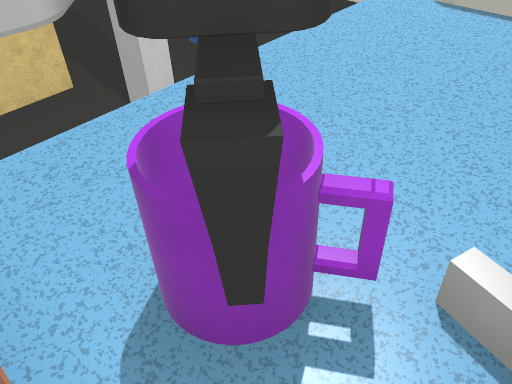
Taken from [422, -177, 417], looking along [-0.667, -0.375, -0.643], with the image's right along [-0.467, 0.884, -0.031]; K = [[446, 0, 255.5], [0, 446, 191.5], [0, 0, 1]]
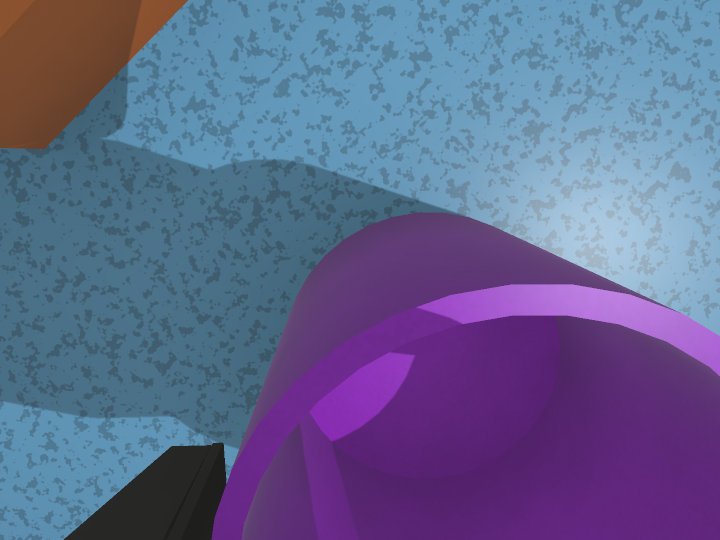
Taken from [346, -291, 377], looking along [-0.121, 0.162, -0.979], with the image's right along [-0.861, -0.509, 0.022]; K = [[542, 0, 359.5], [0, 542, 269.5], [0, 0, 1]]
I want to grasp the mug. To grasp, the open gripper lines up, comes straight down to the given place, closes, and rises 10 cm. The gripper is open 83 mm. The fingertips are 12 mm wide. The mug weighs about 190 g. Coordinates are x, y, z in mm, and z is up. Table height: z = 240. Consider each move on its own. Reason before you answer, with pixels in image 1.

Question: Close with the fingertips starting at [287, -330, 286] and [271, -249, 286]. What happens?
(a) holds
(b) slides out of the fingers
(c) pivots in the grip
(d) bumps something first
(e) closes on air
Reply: Open fingertips: [125, 150] and [280, 174]
Their height above the table: 46 mm
Way in: a finger hits the mug at [284, 112].
Answer: d

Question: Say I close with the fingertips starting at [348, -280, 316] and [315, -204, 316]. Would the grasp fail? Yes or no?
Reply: Open fingertips: [102, 208] and [346, 214]
Their height above the table: 76 mm
Way in: clear.
The fingers overlap it by 4 mm from their tips.
They meet a corner or a slope.
That's too steep for friction to hold.
Answer: Yes
